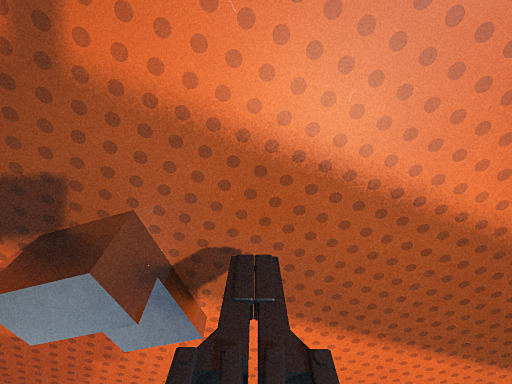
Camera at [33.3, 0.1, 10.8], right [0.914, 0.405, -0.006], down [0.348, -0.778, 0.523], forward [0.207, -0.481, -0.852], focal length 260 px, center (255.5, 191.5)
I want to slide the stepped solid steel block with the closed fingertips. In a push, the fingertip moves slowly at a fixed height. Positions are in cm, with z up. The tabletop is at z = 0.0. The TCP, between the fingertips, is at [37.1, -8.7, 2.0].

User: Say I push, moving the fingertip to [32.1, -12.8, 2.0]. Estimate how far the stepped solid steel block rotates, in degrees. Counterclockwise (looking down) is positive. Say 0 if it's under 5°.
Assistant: 0
